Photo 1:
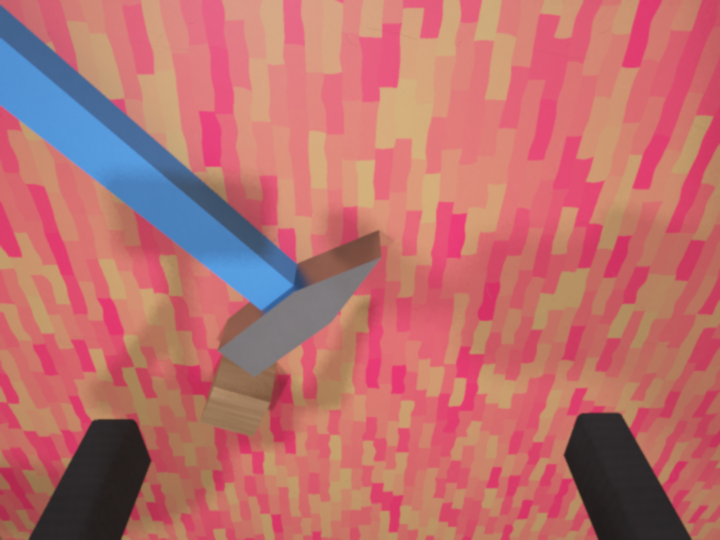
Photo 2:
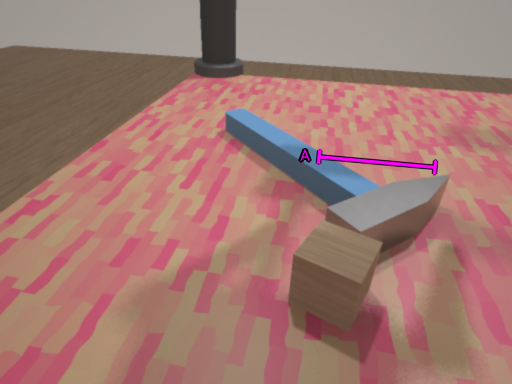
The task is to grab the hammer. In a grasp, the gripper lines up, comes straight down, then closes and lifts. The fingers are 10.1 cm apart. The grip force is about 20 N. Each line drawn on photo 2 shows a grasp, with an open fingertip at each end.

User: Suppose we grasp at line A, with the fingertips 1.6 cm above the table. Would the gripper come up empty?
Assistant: Yes.
